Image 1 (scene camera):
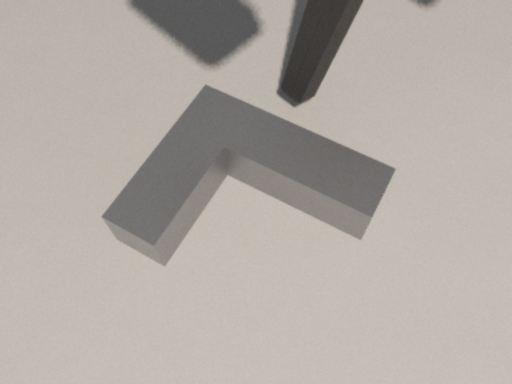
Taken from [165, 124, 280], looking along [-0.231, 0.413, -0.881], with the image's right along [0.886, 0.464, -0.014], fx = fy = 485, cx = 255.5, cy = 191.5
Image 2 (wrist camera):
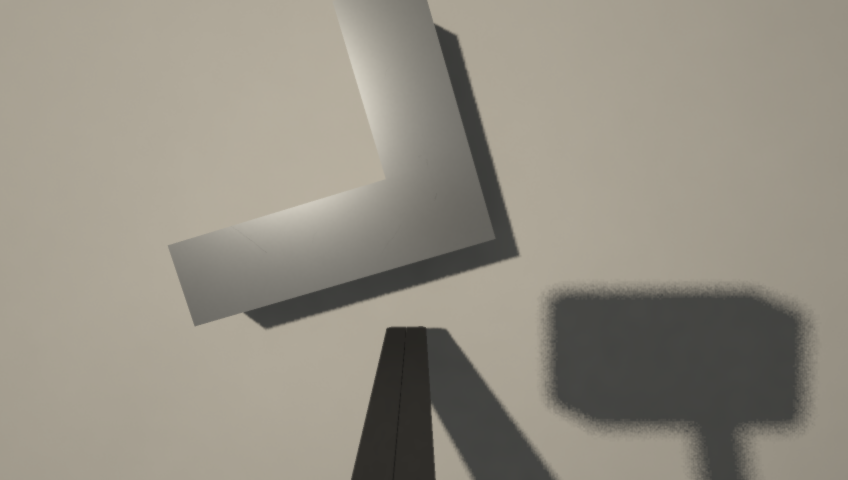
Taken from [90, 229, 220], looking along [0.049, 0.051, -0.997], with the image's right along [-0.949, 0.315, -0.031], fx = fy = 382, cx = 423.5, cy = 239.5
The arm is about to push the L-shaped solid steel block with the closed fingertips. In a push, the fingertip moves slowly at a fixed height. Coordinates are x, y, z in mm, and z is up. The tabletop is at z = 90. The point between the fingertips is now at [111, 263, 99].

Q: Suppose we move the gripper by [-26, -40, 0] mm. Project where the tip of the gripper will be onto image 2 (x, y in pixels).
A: [446, 193]

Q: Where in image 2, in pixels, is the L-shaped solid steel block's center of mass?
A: [362, 187]

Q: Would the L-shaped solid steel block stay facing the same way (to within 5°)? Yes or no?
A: No

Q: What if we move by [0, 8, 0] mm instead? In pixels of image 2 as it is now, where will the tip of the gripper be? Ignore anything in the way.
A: [416, 361]

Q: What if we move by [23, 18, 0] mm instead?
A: [359, 410]
